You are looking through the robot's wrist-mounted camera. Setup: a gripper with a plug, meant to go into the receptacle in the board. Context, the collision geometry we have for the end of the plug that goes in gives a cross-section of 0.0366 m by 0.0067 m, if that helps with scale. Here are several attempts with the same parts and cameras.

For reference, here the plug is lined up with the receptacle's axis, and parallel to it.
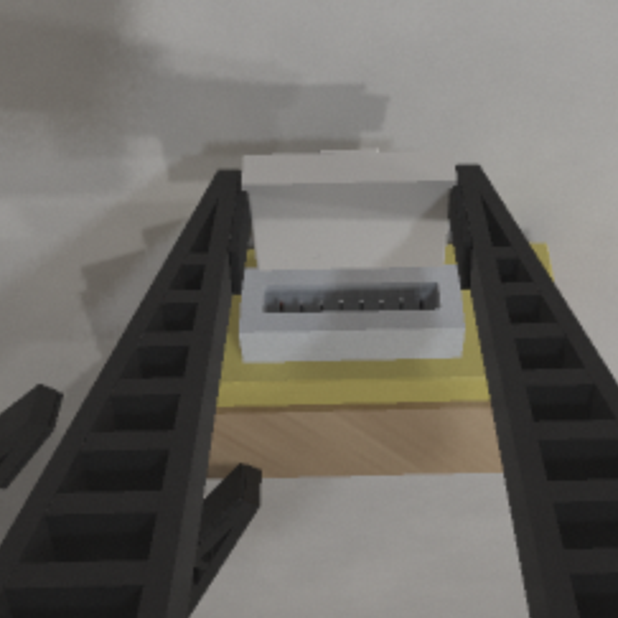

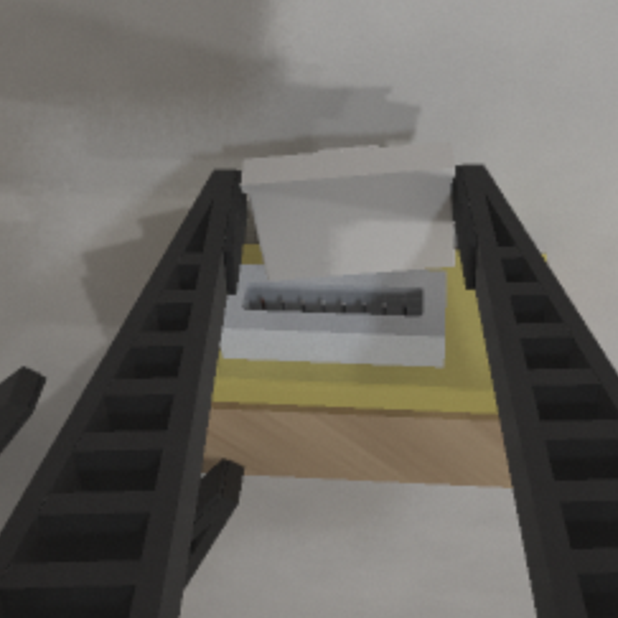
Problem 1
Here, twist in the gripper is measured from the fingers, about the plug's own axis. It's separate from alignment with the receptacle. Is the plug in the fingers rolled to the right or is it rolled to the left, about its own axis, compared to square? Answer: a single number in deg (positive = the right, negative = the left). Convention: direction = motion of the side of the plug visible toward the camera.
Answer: -0.4
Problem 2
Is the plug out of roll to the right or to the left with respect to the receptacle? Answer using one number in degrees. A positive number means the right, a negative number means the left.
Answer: 5.1
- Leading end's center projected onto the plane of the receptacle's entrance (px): (362, 296)
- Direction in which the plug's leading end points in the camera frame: [0.10, 0.78, 0.62]

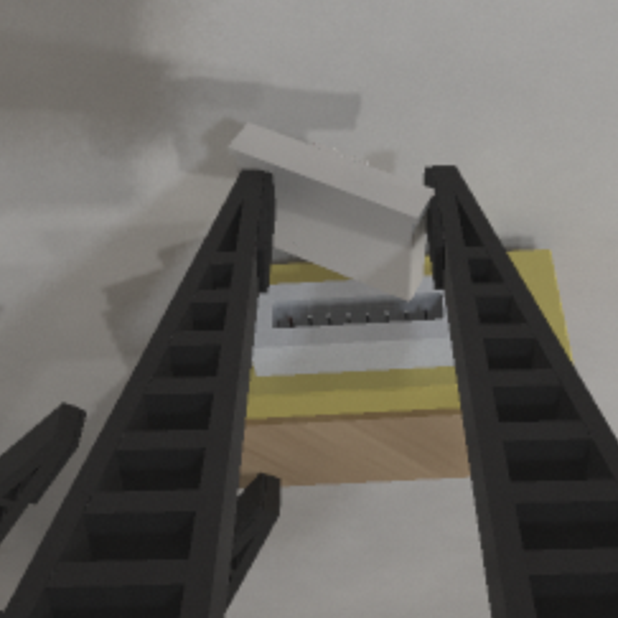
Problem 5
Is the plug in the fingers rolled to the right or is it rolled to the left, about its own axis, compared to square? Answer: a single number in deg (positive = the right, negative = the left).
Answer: -27.8
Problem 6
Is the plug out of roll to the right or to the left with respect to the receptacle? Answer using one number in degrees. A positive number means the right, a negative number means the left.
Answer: -27.8
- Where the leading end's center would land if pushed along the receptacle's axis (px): (341, 318)
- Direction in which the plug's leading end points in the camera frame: [0.00, 0.71, 0.71]

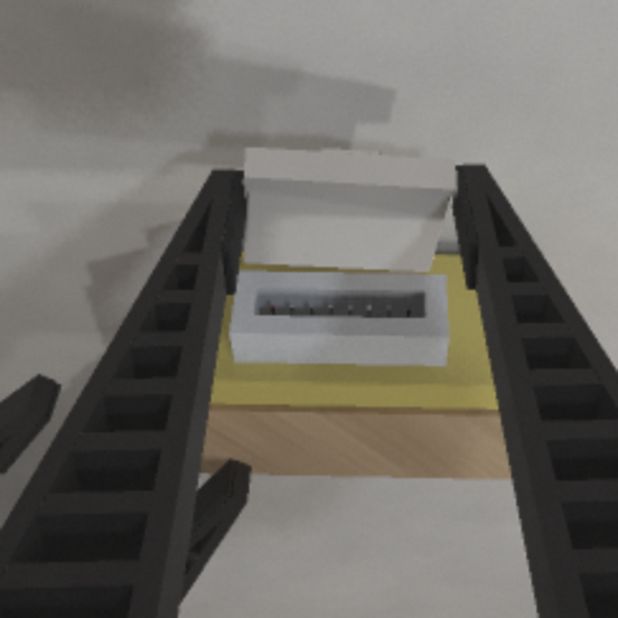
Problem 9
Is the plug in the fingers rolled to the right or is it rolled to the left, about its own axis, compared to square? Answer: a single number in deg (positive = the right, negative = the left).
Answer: 0.0
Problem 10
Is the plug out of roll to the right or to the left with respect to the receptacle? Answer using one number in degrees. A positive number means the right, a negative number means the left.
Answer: 2.7
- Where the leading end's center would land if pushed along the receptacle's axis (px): (339, 313)
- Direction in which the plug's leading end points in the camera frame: [-0.12, 0.69, 0.71]
